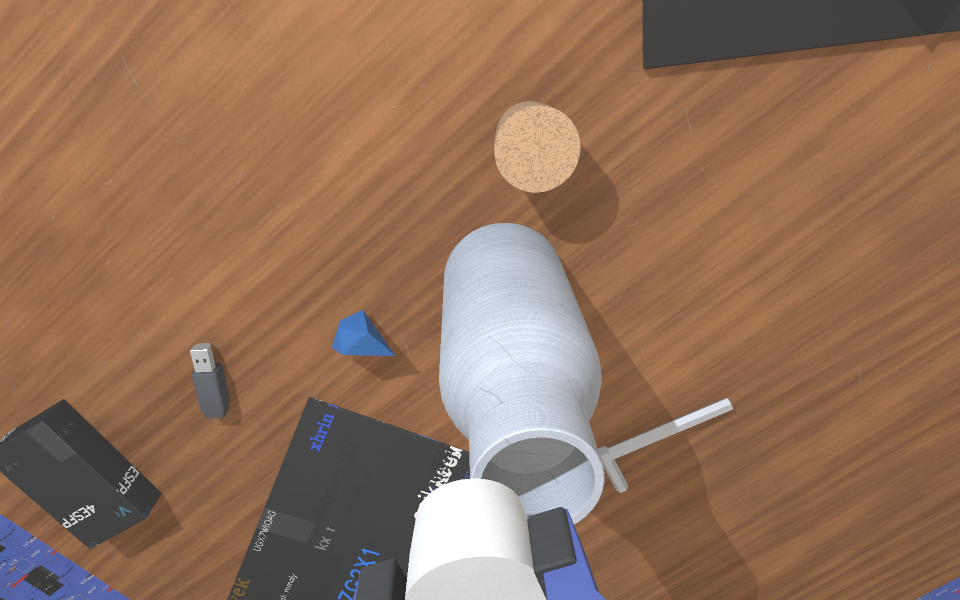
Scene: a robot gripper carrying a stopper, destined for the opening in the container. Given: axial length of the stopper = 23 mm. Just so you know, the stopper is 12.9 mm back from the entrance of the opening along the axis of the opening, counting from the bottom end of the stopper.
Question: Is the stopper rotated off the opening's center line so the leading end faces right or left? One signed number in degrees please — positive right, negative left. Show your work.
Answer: Leading end at (470,517)
20 mm back along its center line: (476,590)
If it were straight, that would be at (472,582)
The difference has a component of 3.3 px right
At about 4.56 px/mm, that's 3.3 / 4.56 = 0.7 mm
Its tail end leans asin(0.7 / 20) = 2° that way, so its leading end points left
Answer: -2

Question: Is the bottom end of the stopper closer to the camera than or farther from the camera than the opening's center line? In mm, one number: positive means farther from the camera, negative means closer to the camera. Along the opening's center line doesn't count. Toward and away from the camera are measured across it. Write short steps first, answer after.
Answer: Leading end at (470,517), opening at (537,484)
Gap along the axis ≈ 12.9 mm
Pushed straight in, it lands at (469,482)
Its miss has a component of 9.0 px closer to the camera
Scale that way ≈ 3.0 px/mm
Offset = 9.0 / 3.0 = 3.0 mm
Answer: -3.0

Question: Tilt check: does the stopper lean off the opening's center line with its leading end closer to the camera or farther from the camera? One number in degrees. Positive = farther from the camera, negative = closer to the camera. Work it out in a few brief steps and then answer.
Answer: If it were straight, the stopper would be seen about 43° from end-on
It's seen about 50° from end-on
Its tail end leans 50 - 43 = 7° farther from the camera, so its leading end points closer to the camera
Answer: -7

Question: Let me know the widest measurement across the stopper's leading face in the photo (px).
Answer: 108 px

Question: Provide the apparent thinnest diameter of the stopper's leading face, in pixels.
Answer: 73 px

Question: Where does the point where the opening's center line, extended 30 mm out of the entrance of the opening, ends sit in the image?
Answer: (552,574)

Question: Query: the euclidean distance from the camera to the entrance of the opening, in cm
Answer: 18.0 cm

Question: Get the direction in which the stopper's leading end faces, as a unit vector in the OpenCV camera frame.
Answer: [-0.08, -0.52, 0.85]

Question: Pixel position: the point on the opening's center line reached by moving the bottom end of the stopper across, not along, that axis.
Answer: (543,519)
